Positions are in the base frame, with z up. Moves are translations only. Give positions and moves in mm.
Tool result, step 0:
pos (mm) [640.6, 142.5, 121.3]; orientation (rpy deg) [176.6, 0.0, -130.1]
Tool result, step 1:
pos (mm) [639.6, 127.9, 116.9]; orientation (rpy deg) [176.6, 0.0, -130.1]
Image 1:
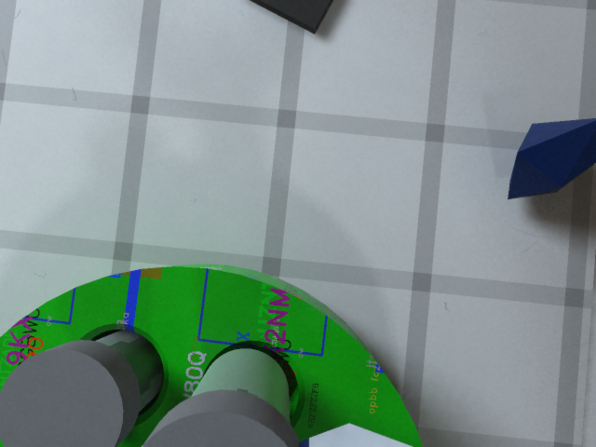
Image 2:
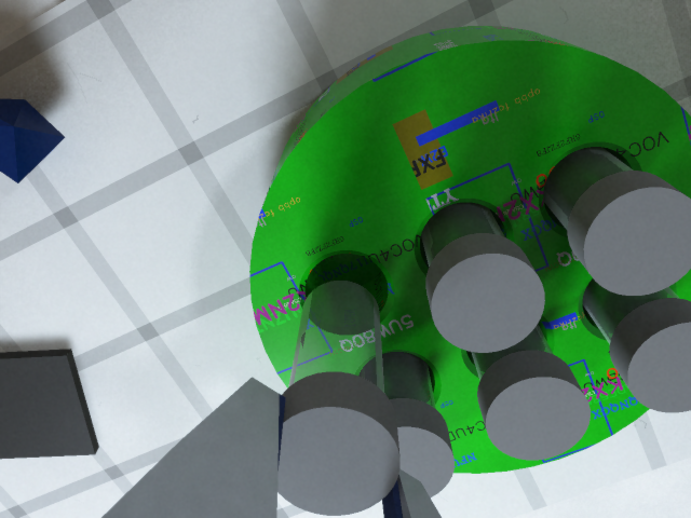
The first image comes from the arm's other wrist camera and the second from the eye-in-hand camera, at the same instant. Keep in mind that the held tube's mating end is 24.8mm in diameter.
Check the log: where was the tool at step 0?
[640.6, 142.5, 121.3]
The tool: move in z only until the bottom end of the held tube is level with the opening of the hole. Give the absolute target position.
[639.6, 127.9, 107.9]
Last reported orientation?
[176.6, 0.0, -130.1]
